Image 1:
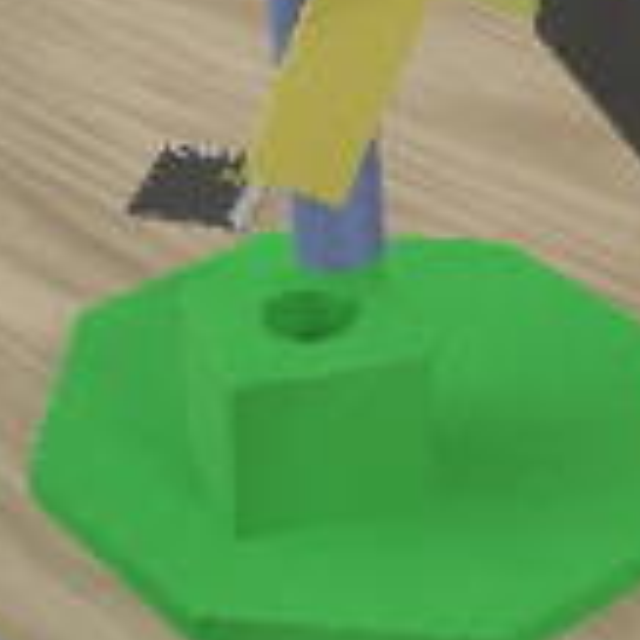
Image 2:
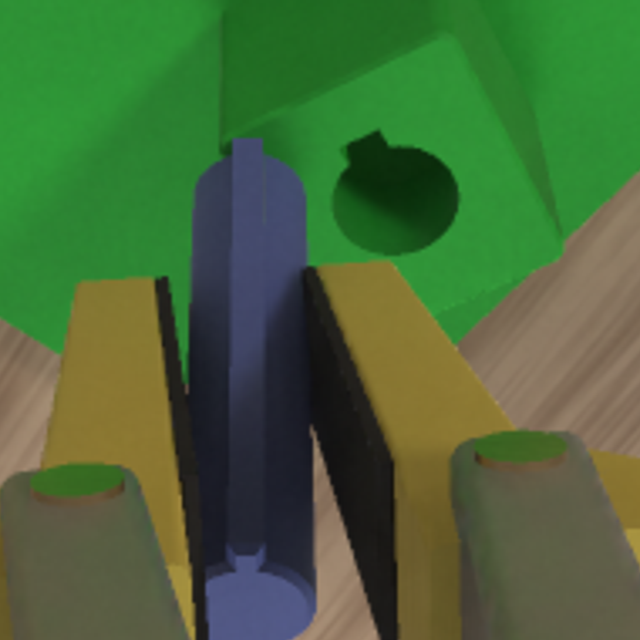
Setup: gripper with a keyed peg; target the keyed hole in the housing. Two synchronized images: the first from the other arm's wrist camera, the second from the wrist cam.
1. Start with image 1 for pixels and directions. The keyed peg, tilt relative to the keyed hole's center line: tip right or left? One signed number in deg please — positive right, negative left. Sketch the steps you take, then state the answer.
Tip at (334, 255)
10 mm back along its center line: (327, 176)
If it were straight, that would be at (335, 177)
The difference has a component of 8.8 px left
At about 9.52 px/mm, that's 8.8 / 9.52 = 0.9 mm
Its tail end leans asin(0.9 / 10) = 5° that way, so its tip points right
Answer: 5

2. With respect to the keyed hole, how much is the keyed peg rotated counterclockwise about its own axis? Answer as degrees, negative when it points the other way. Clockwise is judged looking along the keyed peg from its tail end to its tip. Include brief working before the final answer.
Across its tip, its midline runs from (294, 255) to (375, 256)
Matched to the keyed hole, that would run from (296, 265) to (373, 246)
So it's rolled about 28° clockwise
Answer: -28

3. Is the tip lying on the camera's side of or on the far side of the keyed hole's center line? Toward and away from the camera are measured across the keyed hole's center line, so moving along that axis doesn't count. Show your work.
Image 1: tip at (334, 255), keyed hole at (306, 315)
Image 2: tip at (249, 195), keyed hole at (395, 201)
Let g be the gap along the axis, d the offset away from image 1's camera, and s the offset to the right in image 1
s ≈ 2.9 mm
In image 1 it looks 6.5 mm out along the axis: 0.82 g + 0.57 d = 6.5
In image 2 it looks -10.8 mm across the axis (right is positive): -1.0 d - 0.04 s = -10.8
Solving: g = 0.5 mm, d = 10.7 mm
Answer: Far side

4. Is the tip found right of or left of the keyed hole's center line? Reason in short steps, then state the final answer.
Tip at (334, 255), keyed hole at (306, 315)
Gap along the axis ≈ 0.5 mm
Pushed straight in, it lands at (334, 259)
Its miss has a component of 27.8 px right
Scale that way ≈ 9.48 px/mm
Offset = 27.8 / 9.48 = 2.9 mm
Answer: Right
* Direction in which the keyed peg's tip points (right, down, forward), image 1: [0.13, 0.87, 0.48]
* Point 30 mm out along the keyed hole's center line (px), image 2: (424, 448)
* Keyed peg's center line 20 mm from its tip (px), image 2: (248, 374)
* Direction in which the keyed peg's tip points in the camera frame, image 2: [0.00, -0.73, 0.69]
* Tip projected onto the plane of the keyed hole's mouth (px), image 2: (249, 192)

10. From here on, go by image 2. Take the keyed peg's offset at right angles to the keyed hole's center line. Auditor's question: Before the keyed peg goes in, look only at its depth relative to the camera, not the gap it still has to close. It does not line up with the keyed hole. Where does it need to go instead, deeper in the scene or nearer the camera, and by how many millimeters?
Deeper in the scene, 1.8 mm

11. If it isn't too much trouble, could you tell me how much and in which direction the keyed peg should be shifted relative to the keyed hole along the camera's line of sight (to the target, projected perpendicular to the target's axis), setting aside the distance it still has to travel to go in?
1.8 mm away from the camera

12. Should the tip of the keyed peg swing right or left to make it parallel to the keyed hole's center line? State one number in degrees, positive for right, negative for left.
-1

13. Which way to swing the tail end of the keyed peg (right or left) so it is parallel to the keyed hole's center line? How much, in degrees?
1 degree right
